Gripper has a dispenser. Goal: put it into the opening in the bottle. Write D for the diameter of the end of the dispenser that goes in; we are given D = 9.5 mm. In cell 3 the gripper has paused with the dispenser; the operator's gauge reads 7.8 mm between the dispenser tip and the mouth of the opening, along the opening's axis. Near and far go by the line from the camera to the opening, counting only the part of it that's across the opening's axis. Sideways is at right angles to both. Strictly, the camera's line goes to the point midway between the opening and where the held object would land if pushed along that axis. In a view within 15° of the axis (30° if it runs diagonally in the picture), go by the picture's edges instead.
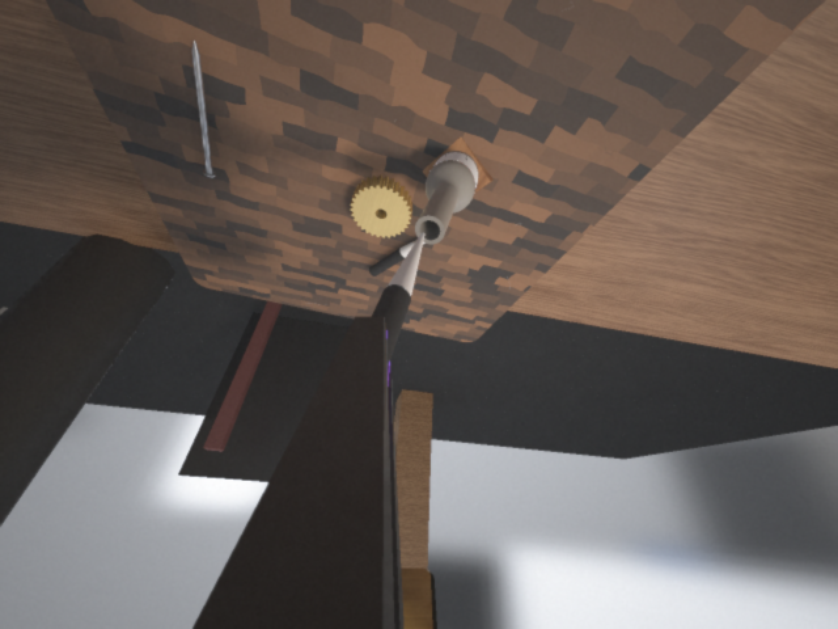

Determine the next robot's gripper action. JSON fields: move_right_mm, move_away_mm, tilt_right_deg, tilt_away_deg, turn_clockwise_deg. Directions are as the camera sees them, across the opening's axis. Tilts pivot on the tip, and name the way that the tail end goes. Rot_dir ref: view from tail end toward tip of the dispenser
{"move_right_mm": 2.1, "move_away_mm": 1.1, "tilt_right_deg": -2, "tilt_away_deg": -1, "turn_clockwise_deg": 0}
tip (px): [422, 234]
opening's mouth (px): [429, 230]
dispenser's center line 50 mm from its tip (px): [391, 309]
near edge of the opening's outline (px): [434, 221]
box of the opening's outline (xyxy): [419, 220, 440, 240]
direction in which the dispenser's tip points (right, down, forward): [0.22, -0.70, 0.68]
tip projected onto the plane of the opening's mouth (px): [426, 226]
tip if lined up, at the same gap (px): [426, 238]
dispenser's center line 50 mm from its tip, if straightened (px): [387, 306]
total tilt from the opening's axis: 2.3 degrees
